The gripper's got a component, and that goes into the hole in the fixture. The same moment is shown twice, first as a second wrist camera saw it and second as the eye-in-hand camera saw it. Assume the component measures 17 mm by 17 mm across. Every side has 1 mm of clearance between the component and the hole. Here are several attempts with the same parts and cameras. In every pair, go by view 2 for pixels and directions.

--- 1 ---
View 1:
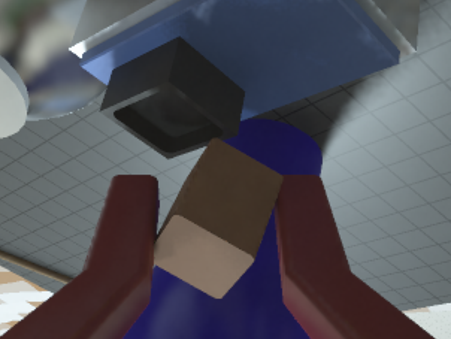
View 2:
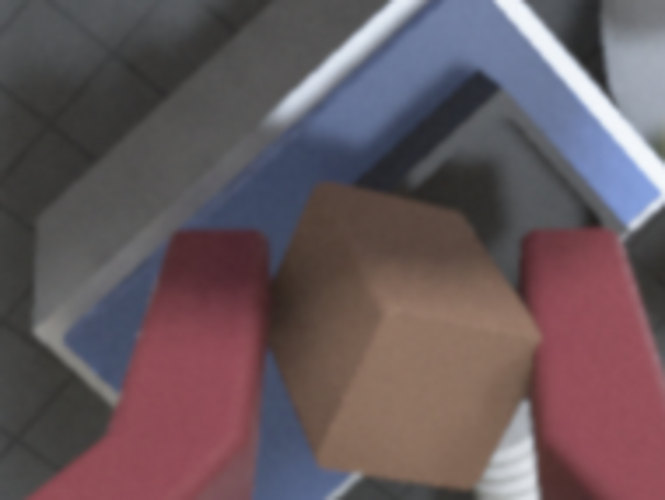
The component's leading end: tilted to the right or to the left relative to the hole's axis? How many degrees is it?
Left, 9°
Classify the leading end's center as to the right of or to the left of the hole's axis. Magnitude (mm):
Left, 16.3 mm
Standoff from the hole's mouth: 11.9 mm

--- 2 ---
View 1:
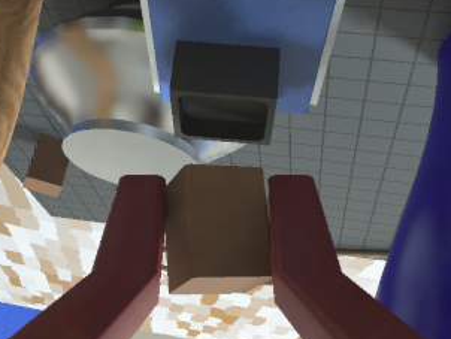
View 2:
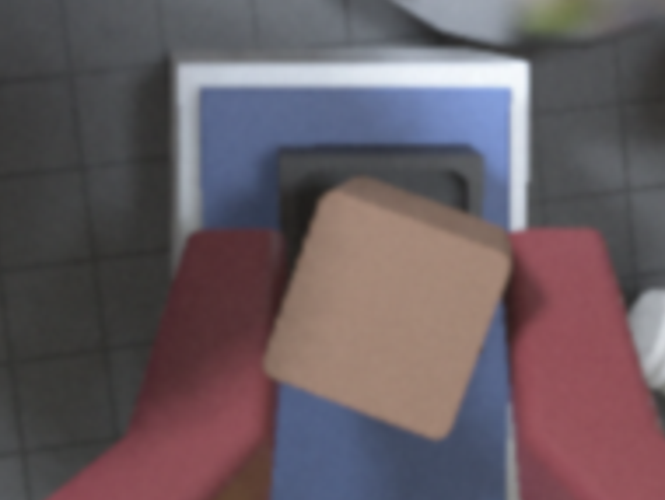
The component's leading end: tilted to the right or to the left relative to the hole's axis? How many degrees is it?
Right, 10°
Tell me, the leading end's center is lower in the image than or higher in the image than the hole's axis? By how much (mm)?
0.0 mm
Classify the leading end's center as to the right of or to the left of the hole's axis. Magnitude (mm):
Right, 1.0 mm
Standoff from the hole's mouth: 14.3 mm

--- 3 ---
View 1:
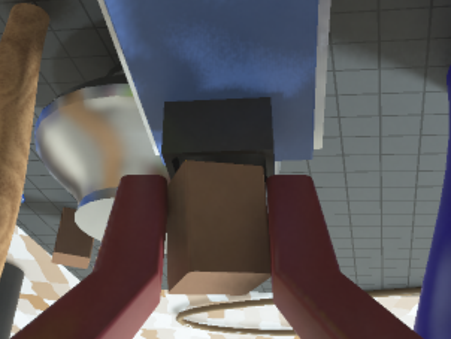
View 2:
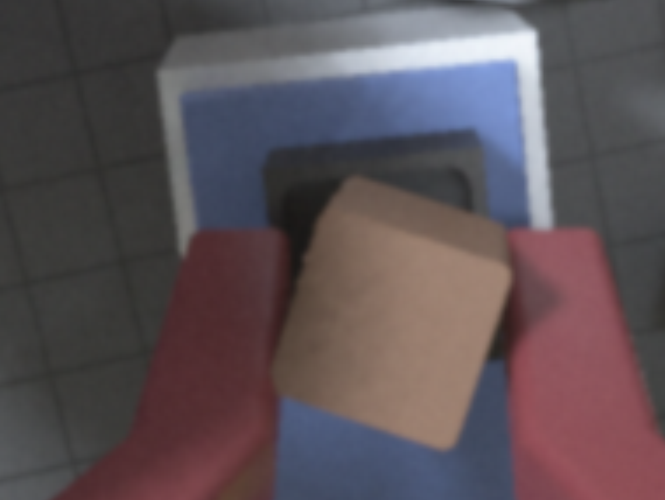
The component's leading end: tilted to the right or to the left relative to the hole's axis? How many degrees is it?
Right, 4°
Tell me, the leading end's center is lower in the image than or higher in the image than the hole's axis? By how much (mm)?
Lower, 1.0 mm
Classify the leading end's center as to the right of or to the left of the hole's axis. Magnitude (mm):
Right, 1.9 mm
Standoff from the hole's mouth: 1.2 mm

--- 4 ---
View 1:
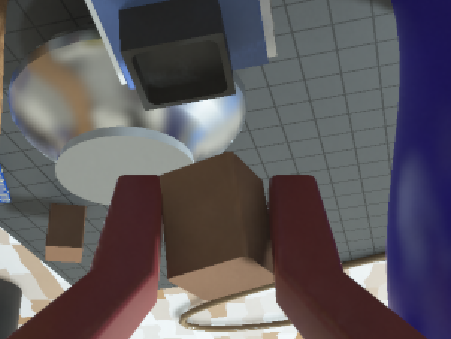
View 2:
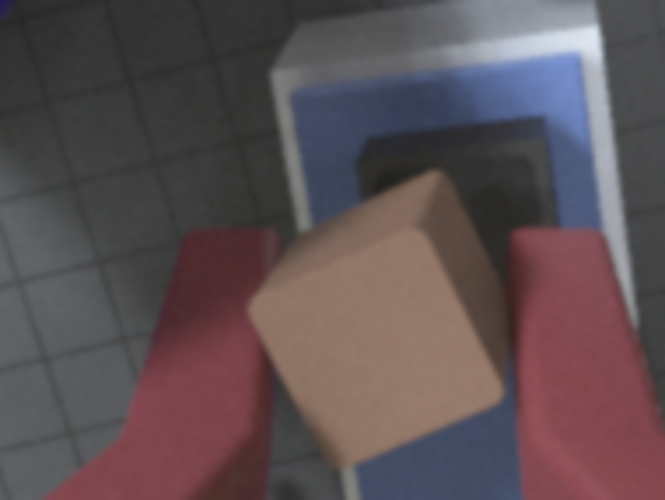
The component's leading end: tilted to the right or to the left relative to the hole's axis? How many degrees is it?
Right, 1°
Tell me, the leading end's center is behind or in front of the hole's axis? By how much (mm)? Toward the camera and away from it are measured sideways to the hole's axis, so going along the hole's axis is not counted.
In front, 3.1 mm
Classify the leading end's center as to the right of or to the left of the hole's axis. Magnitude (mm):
Left, 5.2 mm
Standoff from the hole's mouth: 25.6 mm
